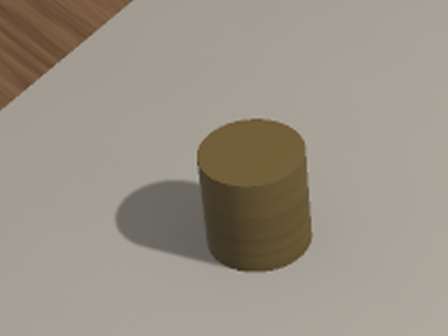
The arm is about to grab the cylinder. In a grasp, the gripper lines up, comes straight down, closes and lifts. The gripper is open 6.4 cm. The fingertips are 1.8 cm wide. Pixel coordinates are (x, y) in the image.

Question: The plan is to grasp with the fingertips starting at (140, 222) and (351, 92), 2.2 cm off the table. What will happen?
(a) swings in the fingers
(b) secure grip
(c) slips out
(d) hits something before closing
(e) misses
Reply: b
